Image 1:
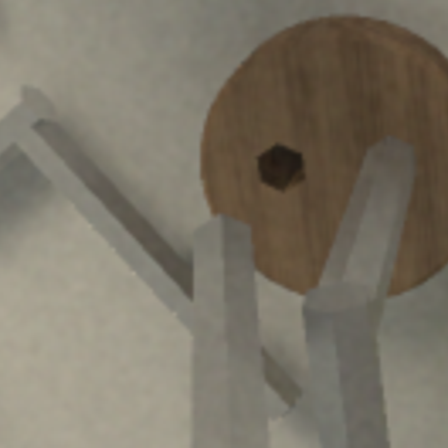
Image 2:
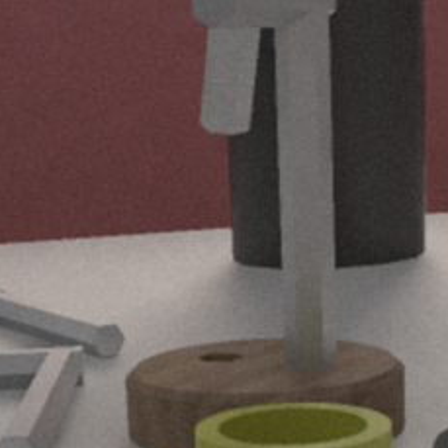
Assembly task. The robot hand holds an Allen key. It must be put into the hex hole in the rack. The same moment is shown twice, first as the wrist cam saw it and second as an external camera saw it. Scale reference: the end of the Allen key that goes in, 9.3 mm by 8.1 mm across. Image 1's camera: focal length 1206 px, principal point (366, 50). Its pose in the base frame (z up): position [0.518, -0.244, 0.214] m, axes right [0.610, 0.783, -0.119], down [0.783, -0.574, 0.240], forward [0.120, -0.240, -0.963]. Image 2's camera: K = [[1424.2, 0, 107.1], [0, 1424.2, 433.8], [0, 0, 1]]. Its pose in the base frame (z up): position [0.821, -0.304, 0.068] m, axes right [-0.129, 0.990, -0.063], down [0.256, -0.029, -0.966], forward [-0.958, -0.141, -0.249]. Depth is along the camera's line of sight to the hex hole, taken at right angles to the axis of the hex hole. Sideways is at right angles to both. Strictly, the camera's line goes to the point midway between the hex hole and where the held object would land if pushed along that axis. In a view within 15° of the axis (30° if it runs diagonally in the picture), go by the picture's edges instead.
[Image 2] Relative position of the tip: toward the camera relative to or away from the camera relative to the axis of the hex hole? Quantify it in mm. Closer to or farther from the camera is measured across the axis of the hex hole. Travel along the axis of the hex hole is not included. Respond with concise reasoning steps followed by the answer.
Image 2: tip at (224, 129), hex hole at (221, 357)
Image 1: tip at (222, 240), hex hole at (281, 168)
Let g be the gap along the axis, d the offset away from image 2's camera, and s the offset to the right in image 2
s ≈ 2.4 mm
In image 2 it looks 42.7 mm out along the axis: 0.98 g + 0.2 d = 42.7
In image 1 it looks -2.2 mm across the axis (right is positive): -0.94 d + 0.35 s = -2.2
Solving: g = 42.9 mm, d = 3.2 mm
=> away, 3.2 mm

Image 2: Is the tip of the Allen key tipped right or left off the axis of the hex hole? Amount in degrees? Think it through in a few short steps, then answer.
Tip at (224, 129)
10 mm back along its center line: (229, 75)
If it were straight, that would be at (221, 74)
The difference has a component of 7.5 px right
At about 5.43 px/mm, that's 7.5 / 5.43 = 1.4 mm
Its rear end leans asin(1.4 / 10) = 8° that way, so its tip points left
=> left, 8°

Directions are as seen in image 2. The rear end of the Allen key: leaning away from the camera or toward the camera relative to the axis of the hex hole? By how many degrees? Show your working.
If it were straight, the Allen key would be seen about 87° from end-on
It's seen about 75° from end-on
Its rear end leans 87 - 75 = 12° toward the camera, so its tip points away from the camera
=> toward, 12°
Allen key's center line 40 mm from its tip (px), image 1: (229, 403)
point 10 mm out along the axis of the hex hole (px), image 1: (270, 187)
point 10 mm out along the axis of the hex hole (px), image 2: (218, 306)
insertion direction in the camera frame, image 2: [0.06, 0.97, 0.25]
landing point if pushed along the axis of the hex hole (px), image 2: (233, 353)
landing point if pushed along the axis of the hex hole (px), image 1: (278, 146)
